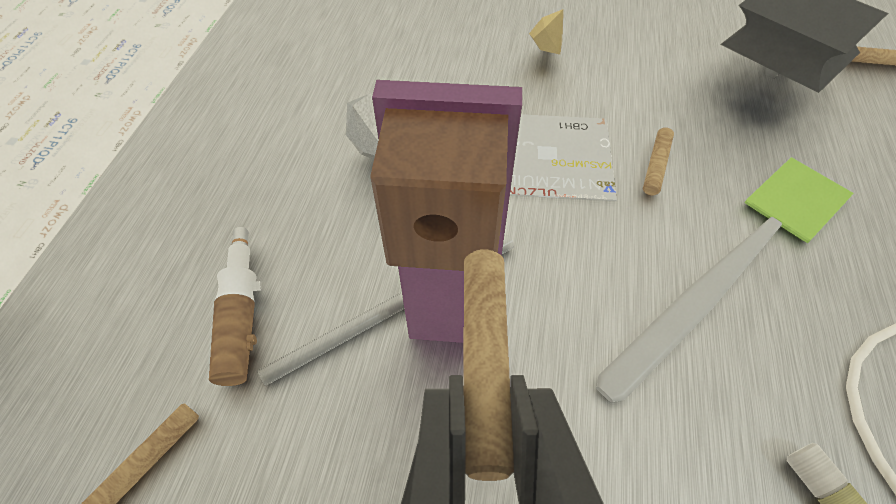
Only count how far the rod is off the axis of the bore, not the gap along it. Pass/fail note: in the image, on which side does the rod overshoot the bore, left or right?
Right
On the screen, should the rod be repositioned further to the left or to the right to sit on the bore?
It should be repositioned further to the left.
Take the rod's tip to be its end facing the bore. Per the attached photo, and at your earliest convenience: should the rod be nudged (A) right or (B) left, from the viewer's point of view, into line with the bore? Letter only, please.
B
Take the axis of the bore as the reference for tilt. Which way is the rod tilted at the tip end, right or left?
Left
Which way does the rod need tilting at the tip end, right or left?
Right
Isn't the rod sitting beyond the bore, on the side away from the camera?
No
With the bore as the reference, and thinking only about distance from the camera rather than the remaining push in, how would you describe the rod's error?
Closer to the camera than the target
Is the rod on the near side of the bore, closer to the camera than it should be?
Yes
